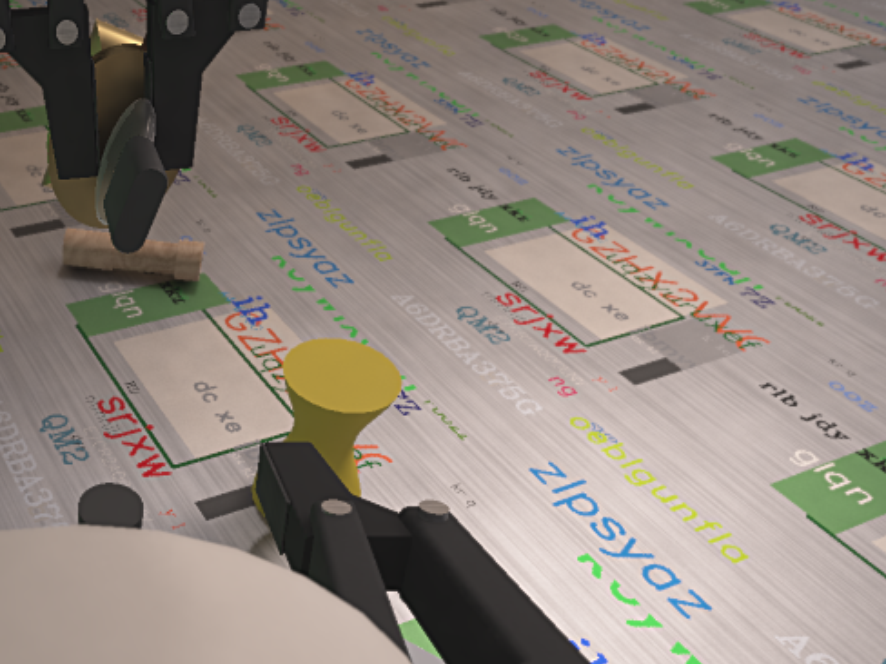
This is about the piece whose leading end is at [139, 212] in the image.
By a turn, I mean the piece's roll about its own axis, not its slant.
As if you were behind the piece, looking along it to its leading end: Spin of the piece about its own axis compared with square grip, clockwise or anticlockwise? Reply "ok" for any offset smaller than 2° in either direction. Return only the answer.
Anticlockwise
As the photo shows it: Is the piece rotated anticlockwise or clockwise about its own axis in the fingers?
Clockwise
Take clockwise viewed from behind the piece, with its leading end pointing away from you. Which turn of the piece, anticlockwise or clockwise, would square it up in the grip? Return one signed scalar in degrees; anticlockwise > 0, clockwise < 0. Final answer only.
-24
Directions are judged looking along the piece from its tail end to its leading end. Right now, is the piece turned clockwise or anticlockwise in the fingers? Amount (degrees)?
24° anticlockwise
